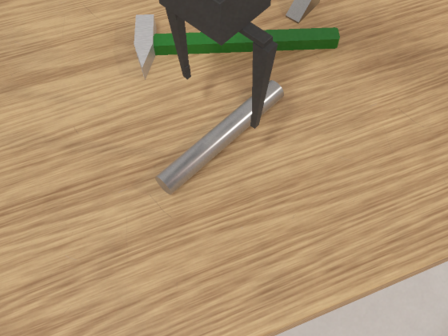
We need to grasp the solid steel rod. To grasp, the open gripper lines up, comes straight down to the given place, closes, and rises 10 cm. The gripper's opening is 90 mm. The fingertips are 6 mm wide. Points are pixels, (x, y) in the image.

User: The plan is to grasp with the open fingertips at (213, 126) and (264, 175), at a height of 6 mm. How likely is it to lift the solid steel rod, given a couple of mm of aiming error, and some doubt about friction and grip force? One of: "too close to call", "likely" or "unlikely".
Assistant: likely
